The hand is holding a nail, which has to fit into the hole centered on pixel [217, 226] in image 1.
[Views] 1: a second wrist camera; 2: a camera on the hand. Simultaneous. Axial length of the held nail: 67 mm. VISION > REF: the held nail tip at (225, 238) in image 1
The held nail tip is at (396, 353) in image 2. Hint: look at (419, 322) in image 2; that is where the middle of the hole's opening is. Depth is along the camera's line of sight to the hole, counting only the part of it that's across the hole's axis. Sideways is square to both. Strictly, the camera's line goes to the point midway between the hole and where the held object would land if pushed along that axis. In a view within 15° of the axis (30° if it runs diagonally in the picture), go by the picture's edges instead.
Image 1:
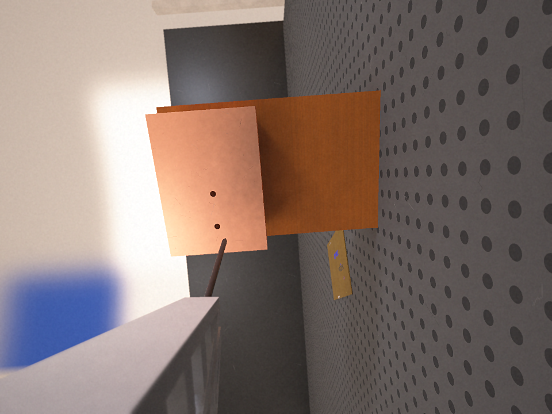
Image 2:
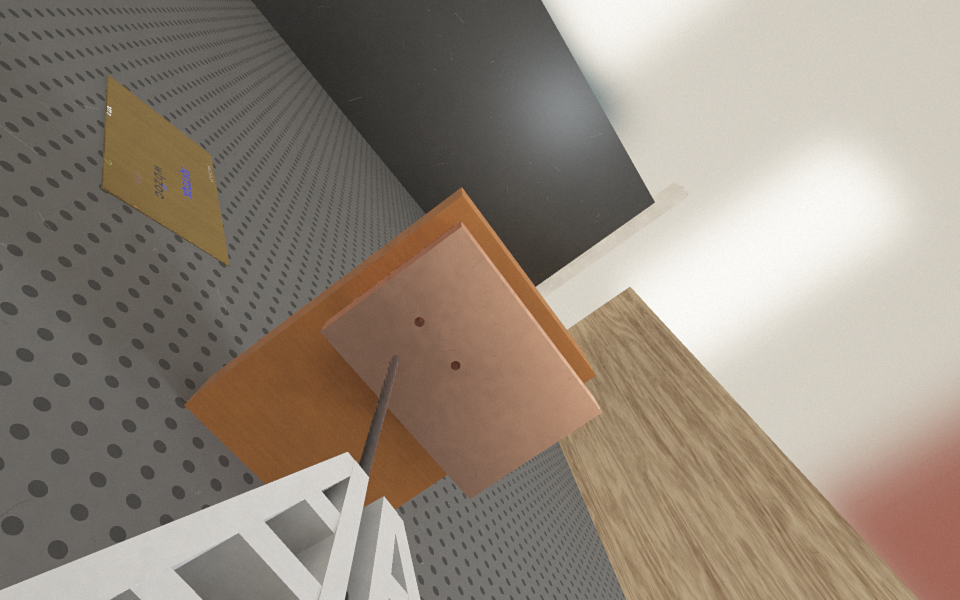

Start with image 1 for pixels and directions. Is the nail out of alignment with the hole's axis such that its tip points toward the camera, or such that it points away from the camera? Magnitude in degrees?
0°
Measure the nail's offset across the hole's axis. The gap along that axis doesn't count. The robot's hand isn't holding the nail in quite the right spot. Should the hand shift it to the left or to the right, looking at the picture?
It should shift it to the left.
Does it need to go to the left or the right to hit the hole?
left
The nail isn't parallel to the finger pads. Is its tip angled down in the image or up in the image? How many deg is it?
0°
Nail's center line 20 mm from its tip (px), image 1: (218, 262)
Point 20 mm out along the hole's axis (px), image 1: (208, 245)
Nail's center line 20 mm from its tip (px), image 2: (384, 396)
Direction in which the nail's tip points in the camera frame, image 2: [-0.03, -0.30, 0.95]
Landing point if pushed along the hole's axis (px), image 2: (401, 332)
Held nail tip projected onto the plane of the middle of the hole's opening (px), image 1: (229, 226)
